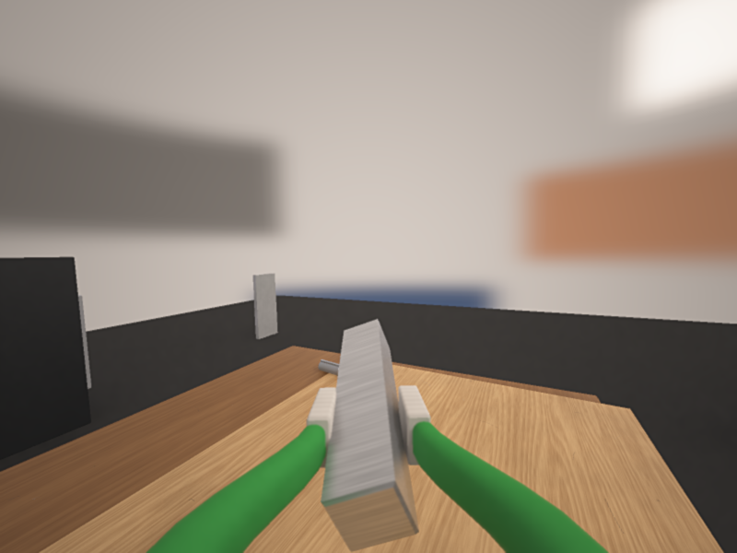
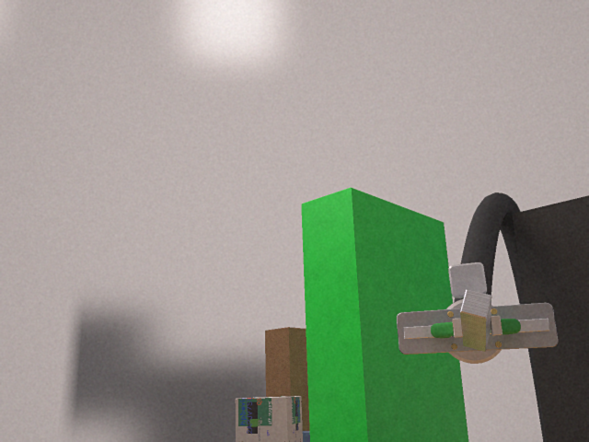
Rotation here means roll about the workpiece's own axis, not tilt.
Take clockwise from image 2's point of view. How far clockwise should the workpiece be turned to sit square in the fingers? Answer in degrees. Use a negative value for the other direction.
-20

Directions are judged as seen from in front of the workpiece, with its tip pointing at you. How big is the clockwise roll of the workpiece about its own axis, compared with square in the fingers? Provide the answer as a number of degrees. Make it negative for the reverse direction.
20
